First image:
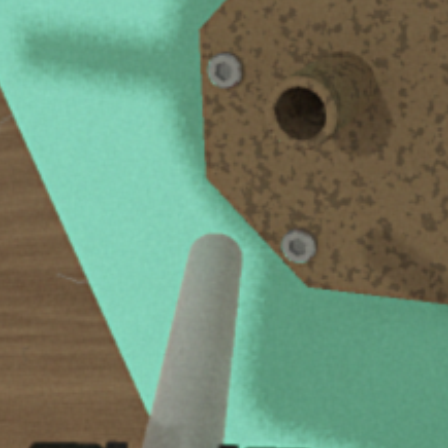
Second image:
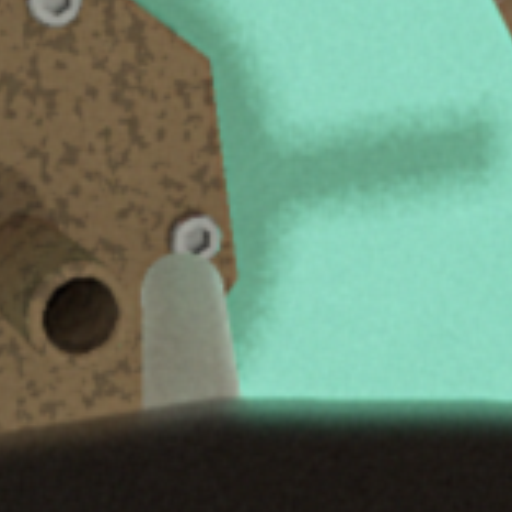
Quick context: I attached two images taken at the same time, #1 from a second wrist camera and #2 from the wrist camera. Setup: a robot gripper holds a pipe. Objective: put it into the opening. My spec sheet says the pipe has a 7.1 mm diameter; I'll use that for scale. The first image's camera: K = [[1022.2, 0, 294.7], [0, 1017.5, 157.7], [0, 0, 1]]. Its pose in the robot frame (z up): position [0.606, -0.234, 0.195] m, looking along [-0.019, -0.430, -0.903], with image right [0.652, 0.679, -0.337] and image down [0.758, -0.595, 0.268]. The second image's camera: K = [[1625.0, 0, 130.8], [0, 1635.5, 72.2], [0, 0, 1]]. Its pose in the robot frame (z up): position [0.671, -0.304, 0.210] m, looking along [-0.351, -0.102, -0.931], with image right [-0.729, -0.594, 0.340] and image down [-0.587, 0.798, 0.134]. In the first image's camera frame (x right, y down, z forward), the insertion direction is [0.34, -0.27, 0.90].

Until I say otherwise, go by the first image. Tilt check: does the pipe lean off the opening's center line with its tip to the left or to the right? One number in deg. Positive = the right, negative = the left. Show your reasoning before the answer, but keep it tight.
Tip at (215, 258)
30 mm back along its center line: (196, 372)
If it were straight, that would be at (97, 361)
The difference has a component of 91.9 px to the right
At about 8.88 px/mm, that's 91.9 / 8.88 = 10.3 mm
Its rear end leans asin(10.3 / 30) = 20° that way, so its tip points to the left
Answer: -20
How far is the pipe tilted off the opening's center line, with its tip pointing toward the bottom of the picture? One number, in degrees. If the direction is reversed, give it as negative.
-1
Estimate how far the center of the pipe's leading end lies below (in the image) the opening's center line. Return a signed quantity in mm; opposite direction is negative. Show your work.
Tip at (215, 258), opening at (299, 114)
Gap along the axis ≈ 32.6 mm
Pushed straight in, it lands at (299, 185)
Its miss has a component of 71.2 px toward the bottom of the picture
Scale that way ≈ 6.1 px/mm
Offset = 71.2 / 6.1 = 11.7 mm
Answer: 11.7
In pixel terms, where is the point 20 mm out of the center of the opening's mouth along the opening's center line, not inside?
(251, 147)
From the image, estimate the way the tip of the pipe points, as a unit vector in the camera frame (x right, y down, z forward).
[-0.01, -0.29, 0.96]
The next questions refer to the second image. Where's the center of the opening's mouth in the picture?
(81, 316)
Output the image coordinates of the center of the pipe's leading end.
(182, 291)
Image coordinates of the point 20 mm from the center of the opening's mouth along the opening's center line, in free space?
(146, 374)
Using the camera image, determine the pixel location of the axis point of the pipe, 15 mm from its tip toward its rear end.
(187, 350)
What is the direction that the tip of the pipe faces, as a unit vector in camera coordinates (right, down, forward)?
[0.00, -0.17, 0.98]
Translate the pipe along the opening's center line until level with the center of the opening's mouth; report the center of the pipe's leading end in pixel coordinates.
(68, 211)
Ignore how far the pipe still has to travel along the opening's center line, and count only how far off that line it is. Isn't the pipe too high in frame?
Yes
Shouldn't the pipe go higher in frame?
No
